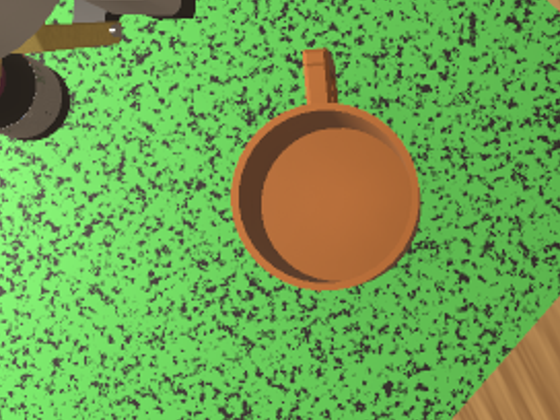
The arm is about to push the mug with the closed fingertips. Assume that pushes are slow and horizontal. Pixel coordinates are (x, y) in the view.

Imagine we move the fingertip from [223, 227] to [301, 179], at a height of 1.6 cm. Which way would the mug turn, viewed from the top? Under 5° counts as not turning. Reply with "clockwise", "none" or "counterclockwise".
clockwise
